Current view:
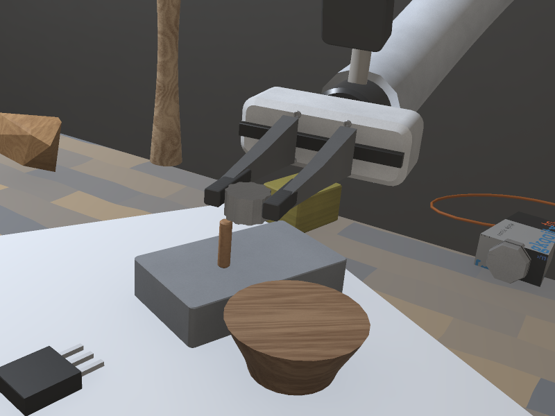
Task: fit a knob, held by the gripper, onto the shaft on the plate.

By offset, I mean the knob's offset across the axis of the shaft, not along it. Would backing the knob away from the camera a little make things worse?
Yes
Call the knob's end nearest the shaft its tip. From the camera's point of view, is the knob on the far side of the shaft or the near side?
The far side
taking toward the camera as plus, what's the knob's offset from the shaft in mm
-4.5 mm
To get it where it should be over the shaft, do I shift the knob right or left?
left
